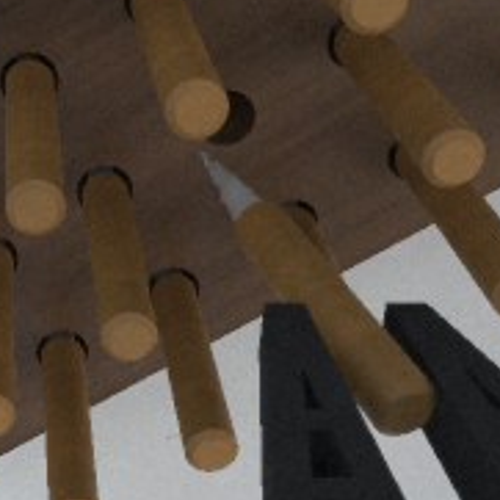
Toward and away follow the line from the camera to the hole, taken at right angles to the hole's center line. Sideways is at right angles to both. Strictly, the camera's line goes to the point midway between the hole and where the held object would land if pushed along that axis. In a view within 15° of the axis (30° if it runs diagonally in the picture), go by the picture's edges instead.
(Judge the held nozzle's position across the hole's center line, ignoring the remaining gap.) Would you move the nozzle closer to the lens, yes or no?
Yes

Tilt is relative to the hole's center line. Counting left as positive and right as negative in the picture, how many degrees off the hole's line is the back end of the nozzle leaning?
-9°

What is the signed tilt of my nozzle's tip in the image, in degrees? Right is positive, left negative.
-9°

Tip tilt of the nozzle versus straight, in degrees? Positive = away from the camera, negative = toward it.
-4°

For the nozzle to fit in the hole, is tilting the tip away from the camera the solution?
Yes

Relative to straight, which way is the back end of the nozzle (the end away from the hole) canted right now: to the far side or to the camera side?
Far side

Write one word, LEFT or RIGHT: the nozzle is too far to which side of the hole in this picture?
LEFT
